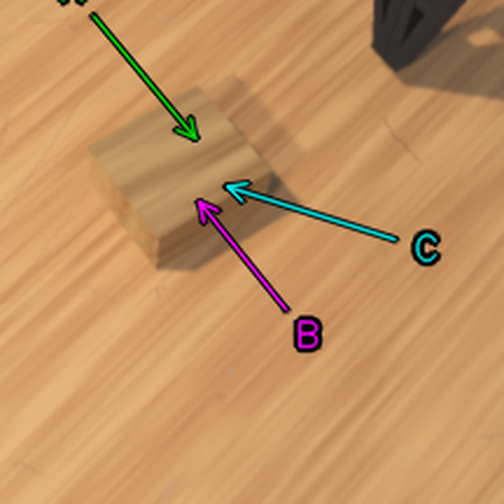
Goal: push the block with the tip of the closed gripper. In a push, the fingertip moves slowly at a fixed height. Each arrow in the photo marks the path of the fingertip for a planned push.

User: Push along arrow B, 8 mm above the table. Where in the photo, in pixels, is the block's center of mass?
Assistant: (177, 176)

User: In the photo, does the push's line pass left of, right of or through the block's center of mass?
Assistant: Through it

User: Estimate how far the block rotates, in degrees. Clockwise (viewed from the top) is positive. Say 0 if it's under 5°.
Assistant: 0
